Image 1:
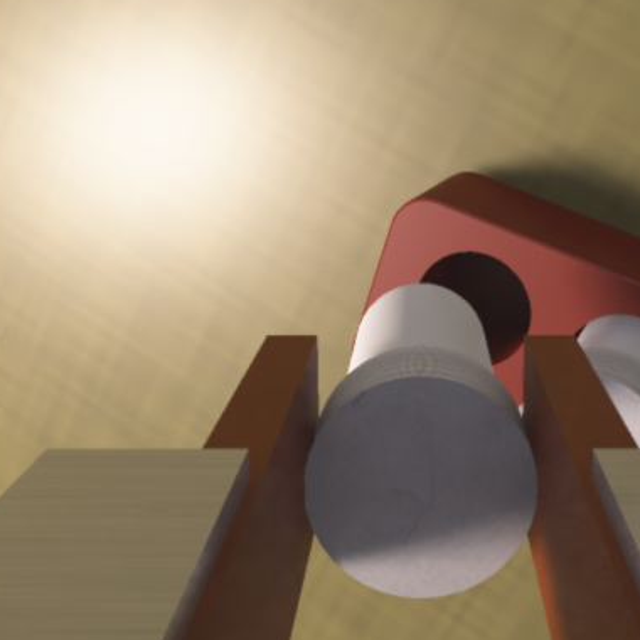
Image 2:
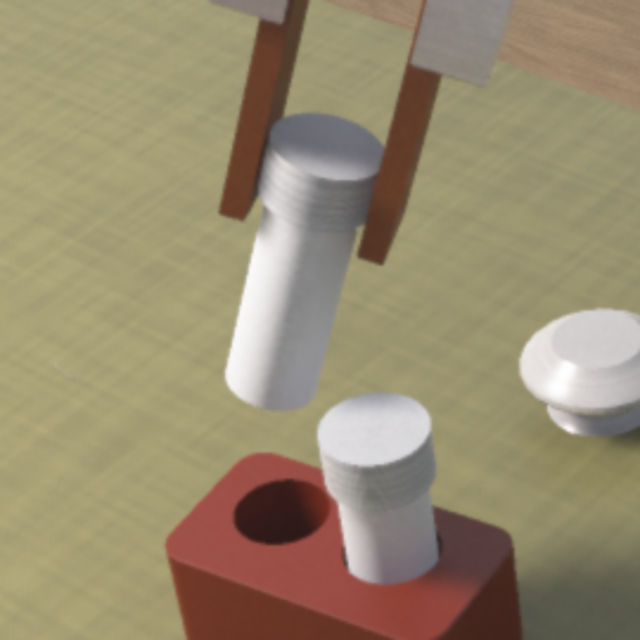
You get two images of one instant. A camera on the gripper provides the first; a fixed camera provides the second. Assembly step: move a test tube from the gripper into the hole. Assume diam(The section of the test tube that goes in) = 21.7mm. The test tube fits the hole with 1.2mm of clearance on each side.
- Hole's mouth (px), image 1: [472, 310]
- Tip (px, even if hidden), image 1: [420, 345]
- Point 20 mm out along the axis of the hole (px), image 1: [442, 340]
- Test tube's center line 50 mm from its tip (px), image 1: [420, 438]
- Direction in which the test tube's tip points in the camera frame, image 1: [0.00, -0.21, 0.98]
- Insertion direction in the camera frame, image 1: [0.31, -0.28, 0.91]
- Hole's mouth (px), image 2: [281, 511]
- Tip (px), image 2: [270, 384]
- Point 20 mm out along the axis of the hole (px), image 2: [270, 449]
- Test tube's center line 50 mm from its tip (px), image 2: [312, 212]
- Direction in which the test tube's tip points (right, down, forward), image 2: [-0.21, 0.75, 0.63]
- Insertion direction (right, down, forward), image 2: [0.12, 0.75, 0.65]
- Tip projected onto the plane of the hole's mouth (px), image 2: [291, 500]
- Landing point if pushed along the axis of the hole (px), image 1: [478, 289]

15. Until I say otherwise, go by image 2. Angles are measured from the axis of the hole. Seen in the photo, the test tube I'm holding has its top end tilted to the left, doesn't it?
No

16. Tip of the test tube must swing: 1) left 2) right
2

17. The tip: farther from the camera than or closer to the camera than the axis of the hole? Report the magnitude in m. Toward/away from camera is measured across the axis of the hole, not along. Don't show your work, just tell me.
Farther, 0.0037 m

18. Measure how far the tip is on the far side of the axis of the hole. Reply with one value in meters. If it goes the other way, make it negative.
+0.0037
